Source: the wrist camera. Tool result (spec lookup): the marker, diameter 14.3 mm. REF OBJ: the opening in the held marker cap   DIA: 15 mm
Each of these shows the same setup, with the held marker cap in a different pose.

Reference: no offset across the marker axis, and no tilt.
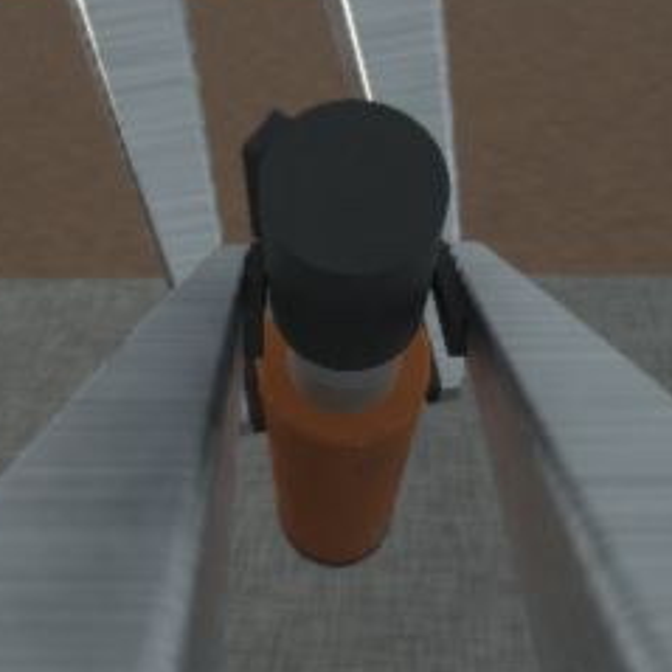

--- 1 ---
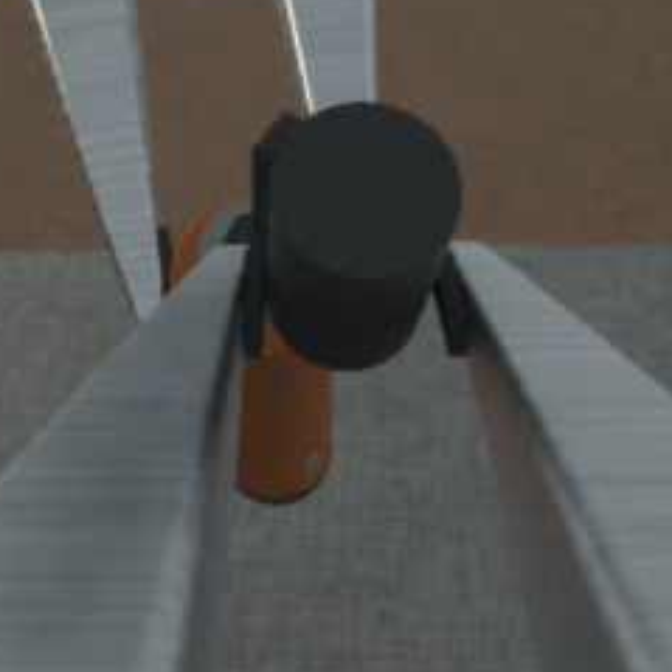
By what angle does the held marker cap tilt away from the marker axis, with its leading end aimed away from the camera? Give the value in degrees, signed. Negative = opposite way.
+1

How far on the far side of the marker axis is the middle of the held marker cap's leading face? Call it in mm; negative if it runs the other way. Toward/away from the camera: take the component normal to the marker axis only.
-12

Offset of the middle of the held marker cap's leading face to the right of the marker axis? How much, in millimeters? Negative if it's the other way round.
+11

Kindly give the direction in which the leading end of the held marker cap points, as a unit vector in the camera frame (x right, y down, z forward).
[0.01, 0.46, 0.89]

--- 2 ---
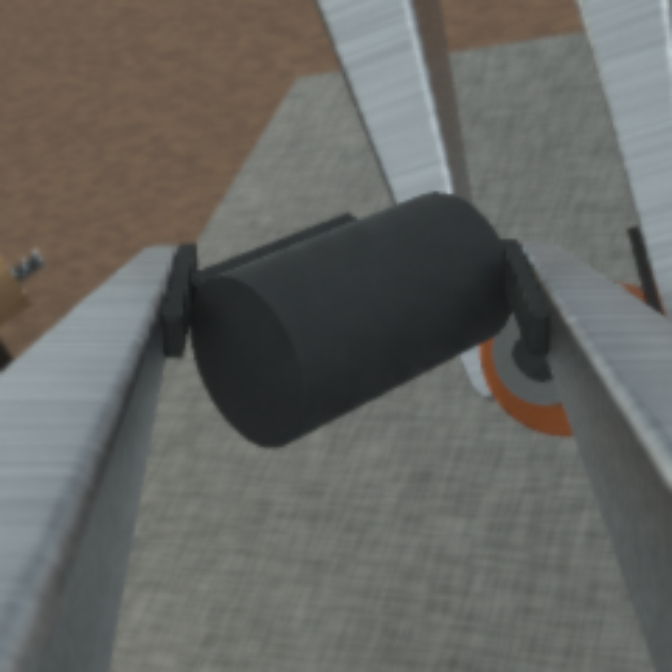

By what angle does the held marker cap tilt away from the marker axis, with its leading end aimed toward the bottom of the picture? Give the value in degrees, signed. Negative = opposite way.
-20

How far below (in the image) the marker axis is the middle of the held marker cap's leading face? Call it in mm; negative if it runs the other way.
-10

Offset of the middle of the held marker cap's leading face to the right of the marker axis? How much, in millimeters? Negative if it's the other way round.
-1

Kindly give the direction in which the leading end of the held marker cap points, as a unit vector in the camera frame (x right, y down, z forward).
[0.77, -0.22, 0.60]

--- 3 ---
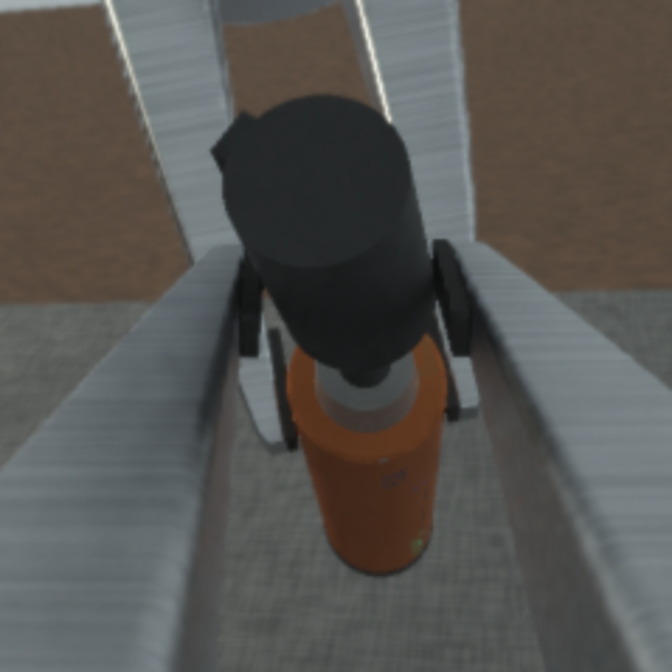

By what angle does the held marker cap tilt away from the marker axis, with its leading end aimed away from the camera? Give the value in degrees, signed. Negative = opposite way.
-1

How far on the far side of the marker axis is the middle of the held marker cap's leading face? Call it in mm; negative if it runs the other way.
-2

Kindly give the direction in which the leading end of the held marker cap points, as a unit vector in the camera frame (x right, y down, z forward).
[0.21, 0.49, 0.85]
